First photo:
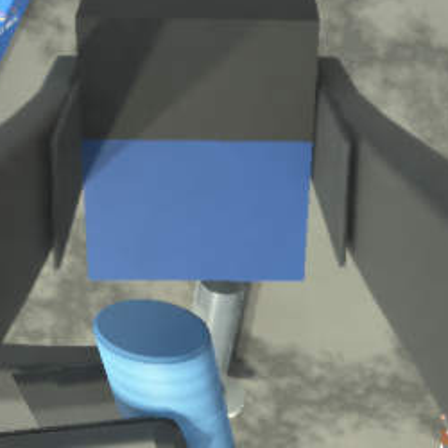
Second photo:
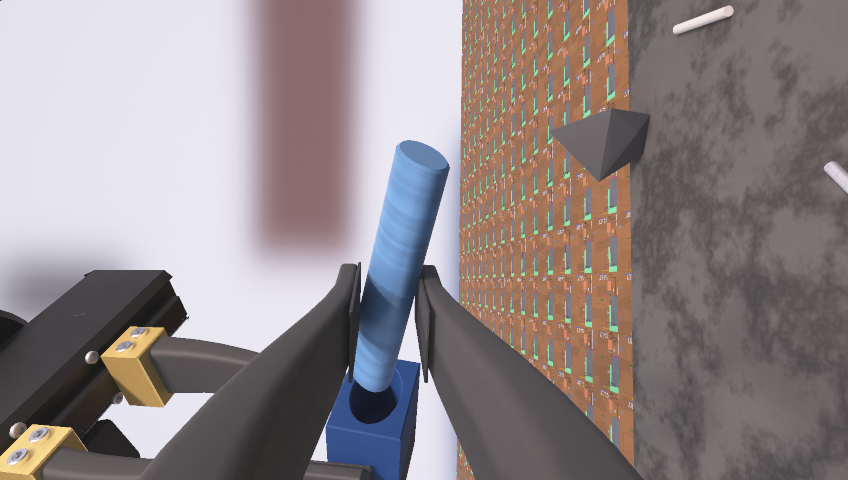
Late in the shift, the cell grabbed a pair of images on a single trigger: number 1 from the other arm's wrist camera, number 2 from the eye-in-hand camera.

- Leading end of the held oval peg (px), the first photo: [150, 327]
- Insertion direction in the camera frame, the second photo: [-0.06, 0.84, 0.54]
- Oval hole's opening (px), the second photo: [376, 391]
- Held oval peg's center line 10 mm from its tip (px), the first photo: [161, 369]
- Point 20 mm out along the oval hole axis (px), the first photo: [197, 342]
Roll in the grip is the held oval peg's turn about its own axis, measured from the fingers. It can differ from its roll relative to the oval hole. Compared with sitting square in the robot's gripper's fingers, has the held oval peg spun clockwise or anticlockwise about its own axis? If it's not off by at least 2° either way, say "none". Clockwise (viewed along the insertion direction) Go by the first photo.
Anticlockwise
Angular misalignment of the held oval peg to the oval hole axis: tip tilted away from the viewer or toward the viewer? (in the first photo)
Toward
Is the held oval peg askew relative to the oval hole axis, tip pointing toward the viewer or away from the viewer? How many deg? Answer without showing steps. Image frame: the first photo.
9° toward
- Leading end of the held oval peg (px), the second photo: [369, 367]
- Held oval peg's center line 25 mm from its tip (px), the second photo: [389, 287]
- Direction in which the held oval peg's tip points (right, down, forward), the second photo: [-0.24, 0.88, 0.42]
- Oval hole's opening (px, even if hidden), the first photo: [198, 235]
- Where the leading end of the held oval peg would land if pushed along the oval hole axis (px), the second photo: [369, 411]
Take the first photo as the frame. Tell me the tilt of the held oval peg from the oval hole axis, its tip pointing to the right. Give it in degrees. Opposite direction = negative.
-9
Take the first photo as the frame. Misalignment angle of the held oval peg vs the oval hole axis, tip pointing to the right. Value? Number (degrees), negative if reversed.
-9
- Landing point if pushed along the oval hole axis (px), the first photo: [148, 235]
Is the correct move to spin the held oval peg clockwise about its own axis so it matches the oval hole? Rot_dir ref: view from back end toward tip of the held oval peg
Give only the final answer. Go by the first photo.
Yes
